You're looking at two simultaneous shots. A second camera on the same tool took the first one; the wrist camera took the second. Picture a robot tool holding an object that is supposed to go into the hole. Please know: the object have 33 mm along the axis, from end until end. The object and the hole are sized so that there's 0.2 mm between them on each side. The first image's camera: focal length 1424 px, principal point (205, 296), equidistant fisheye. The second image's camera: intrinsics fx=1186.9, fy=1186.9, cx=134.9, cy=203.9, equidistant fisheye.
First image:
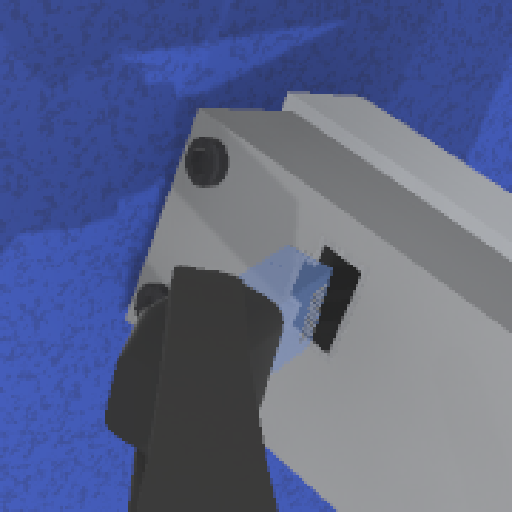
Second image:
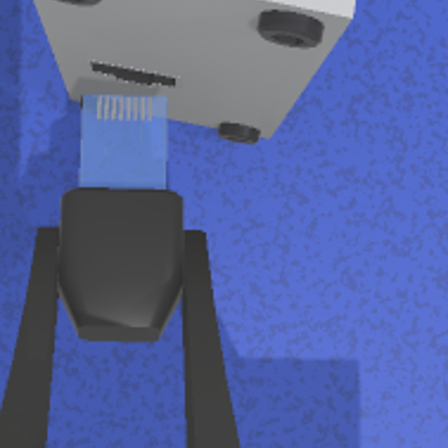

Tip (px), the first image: (299, 295)
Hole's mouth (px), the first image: (326, 299)
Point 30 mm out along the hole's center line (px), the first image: (146, 317)
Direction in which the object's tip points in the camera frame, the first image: [0.56, -0.36, 0.75]
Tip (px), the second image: (124, 104)
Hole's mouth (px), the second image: (133, 74)
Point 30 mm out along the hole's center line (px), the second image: (90, 284)
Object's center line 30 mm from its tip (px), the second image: (119, 309)
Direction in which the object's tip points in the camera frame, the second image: [0.02, -0.93, 0.37]
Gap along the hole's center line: 4.2 mm
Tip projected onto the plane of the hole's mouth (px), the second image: (130, 75)
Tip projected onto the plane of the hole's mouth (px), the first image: (322, 293)
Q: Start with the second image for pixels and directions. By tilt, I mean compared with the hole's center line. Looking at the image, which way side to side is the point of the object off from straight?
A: Left
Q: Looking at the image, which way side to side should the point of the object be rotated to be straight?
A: Right
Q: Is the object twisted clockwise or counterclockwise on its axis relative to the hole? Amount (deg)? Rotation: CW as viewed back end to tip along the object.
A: 0 deg
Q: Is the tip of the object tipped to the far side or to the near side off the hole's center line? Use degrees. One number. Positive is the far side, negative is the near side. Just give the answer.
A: 17
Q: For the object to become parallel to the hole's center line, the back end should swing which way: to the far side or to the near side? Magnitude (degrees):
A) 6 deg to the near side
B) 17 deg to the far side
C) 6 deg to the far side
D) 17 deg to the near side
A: B
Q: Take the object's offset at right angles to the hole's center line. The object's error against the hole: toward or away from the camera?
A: Away
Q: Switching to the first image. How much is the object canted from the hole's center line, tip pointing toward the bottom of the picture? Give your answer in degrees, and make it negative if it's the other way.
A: -18
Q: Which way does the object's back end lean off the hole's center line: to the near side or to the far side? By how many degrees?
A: Near side, 8 deg
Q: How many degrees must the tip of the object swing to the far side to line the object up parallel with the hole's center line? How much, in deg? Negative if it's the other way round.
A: -8
